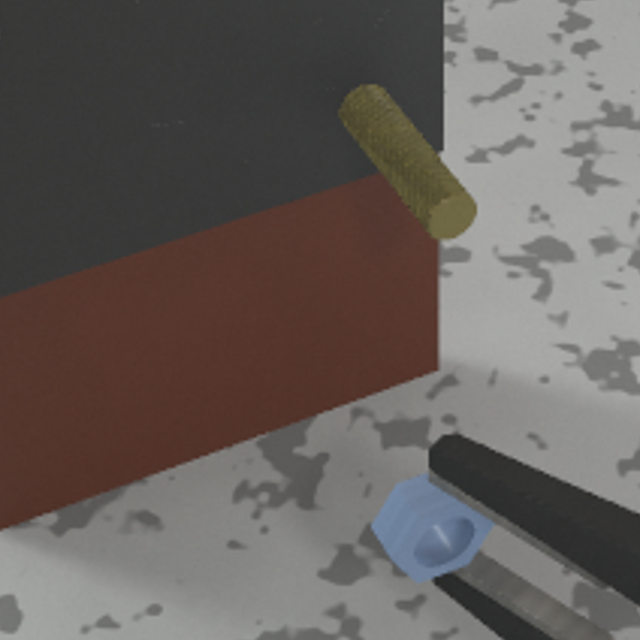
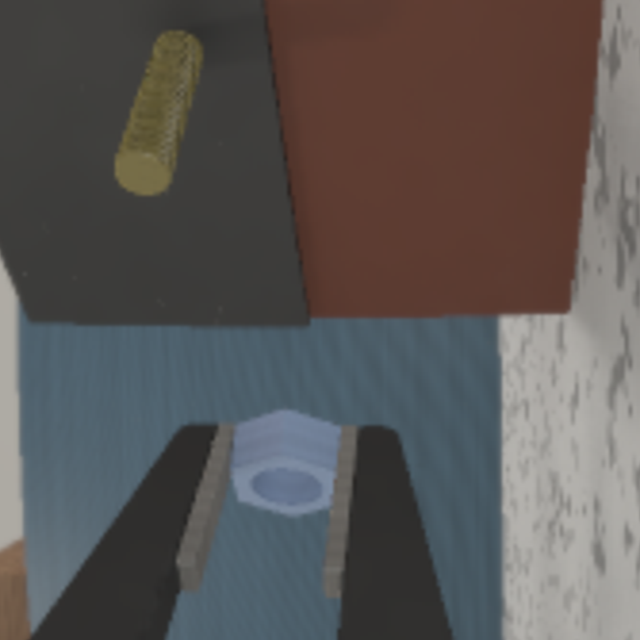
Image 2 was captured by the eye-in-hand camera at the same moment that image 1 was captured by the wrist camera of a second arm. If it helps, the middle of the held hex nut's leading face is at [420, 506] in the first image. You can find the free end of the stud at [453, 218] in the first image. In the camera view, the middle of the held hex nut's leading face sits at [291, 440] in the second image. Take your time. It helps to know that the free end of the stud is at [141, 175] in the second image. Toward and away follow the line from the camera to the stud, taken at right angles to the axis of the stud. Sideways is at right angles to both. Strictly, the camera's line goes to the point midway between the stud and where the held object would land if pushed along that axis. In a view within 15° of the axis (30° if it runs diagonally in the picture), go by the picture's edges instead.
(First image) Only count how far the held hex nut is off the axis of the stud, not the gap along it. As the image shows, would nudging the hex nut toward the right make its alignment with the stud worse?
No
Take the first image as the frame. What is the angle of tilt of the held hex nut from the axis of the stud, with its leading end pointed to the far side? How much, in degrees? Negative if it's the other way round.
0
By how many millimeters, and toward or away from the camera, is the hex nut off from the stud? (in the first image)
10.4 mm away from the camera.
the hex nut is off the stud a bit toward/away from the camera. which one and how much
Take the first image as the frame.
away, 10.4 mm
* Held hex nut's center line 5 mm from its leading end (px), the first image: [438, 532]
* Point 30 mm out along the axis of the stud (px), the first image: [563, 358]
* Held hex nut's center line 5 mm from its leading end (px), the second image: [288, 474]
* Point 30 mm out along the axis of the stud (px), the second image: [92, 354]
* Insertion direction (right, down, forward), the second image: [0.01, -0.64, 0.76]
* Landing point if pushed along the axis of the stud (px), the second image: [307, 274]
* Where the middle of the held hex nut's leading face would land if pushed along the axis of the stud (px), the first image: [329, 368]
